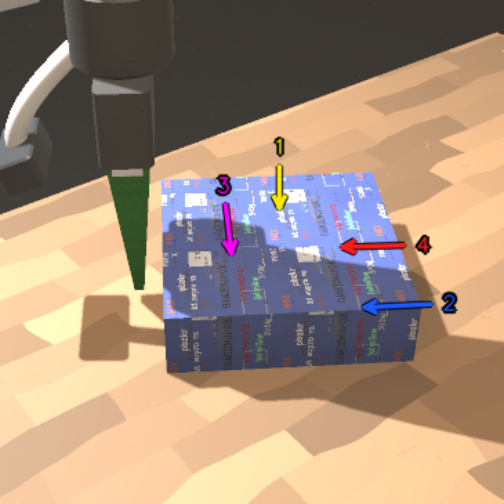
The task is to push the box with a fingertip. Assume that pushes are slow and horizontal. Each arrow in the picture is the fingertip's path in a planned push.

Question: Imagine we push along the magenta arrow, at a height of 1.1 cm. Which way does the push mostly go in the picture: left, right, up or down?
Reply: down

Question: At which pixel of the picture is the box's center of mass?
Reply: [278, 264]

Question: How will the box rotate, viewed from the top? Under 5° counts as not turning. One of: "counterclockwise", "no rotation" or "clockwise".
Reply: counterclockwise
